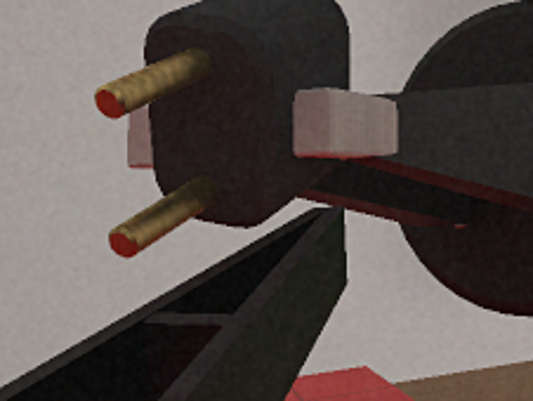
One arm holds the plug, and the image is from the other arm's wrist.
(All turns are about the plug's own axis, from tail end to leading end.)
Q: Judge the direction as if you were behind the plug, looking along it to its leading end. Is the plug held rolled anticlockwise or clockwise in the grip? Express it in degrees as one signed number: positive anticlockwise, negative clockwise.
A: 14
